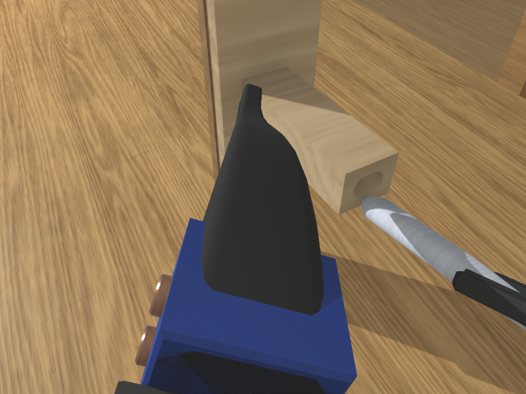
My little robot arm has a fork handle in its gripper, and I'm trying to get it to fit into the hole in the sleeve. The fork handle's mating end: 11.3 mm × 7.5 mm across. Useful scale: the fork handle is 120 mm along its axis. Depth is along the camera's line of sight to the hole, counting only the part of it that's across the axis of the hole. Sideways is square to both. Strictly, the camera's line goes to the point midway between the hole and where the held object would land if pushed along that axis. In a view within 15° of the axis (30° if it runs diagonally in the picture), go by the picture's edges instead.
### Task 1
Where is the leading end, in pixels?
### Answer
(368, 202)
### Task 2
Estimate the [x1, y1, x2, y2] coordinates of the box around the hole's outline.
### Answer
[353, 171, 383, 196]
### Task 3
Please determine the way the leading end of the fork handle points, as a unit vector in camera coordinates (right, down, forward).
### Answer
[-0.49, -0.46, 0.74]
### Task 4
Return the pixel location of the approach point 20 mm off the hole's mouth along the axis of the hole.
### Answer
(408, 219)
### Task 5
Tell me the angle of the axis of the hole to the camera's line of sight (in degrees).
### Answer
59°
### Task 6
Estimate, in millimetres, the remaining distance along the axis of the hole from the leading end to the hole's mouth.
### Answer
3 mm
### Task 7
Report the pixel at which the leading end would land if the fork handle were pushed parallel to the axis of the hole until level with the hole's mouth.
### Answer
(363, 198)
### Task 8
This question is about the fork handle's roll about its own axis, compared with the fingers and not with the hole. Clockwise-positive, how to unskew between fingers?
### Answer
+16°
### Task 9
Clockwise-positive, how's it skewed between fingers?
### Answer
-16°
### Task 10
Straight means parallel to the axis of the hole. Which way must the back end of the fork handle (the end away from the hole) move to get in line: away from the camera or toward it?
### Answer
Away from the camera
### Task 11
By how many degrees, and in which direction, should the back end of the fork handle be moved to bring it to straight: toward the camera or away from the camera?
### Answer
8°, away from the camera
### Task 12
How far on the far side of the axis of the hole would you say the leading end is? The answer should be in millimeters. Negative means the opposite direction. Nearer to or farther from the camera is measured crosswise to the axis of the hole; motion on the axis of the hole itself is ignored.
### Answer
4
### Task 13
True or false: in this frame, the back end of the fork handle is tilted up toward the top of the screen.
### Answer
True
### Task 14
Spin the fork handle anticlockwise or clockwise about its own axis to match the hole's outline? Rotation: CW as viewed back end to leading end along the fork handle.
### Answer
Anticlockwise
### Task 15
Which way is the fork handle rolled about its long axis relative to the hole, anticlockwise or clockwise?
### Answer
Clockwise
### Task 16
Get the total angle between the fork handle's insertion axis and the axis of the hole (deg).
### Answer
10°
